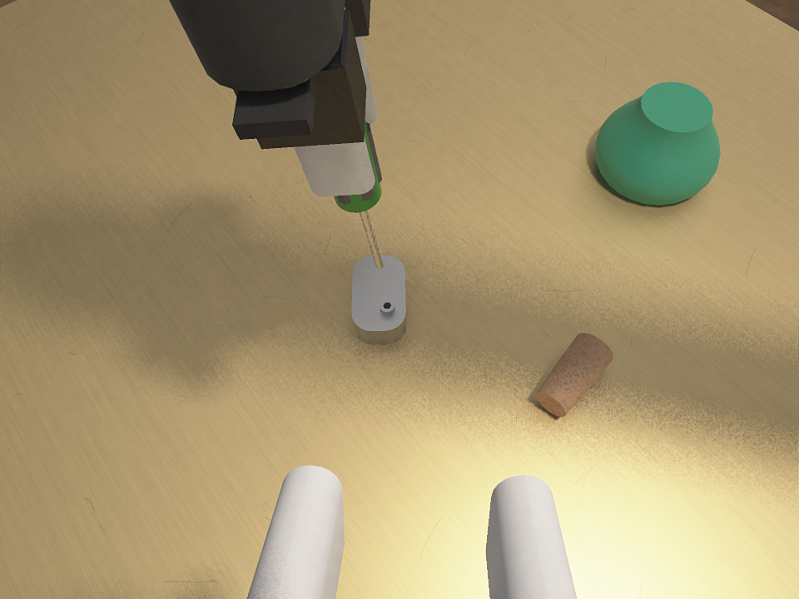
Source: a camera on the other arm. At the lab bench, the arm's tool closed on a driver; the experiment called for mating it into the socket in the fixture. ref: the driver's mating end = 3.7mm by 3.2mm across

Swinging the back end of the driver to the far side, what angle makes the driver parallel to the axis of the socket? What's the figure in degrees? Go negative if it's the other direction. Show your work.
Lower end at [379, 266]
50 mm back along its center line: [362, 207]
If it were straight, that would be at [373, 202]
The difference has a component of 4.0 px to the near side
At about 1.92 px/mm, that's 4.0 / 1.92 = 2.1 mm
Its back end leans asin(2.1 / 50) = 2° that way, so its lower end points to the far side
So: 2
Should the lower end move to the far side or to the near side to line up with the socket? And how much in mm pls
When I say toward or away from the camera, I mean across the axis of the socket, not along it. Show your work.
Lower end at [379, 266], socket at [387, 305]
Gap along the axis ≈ 44.6 mm
Pushed straight in, it lands at [384, 310]
Its miss has a component of 4.4 px to the near side
Scale that way ≈ 1.61 px/mm
Offset = 4.4 / 1.61 = 2.7 mm
So: 2.7 mm to the far side
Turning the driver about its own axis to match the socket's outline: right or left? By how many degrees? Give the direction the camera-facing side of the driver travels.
Unclear from this view: somewhere between 4 deg left and 35 deg right. I'd look again from closer, or from another side.
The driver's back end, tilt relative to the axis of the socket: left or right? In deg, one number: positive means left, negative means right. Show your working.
Lower end at [379, 266]
50 mm back along its center line: [362, 207]
If it were straight, that would be at [373, 202]
The difference has a component of 11.4 px left
At about 2.41 px/mm, that's 11.4 / 2.41 = 4.7 mm
Its back end leans asin(4.7 / 50) = 5° that way, so its lower end points right
So: 5
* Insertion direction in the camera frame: [0.03, 0.49, 0.87]
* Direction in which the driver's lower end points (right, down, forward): [0.12, 0.44, 0.89]
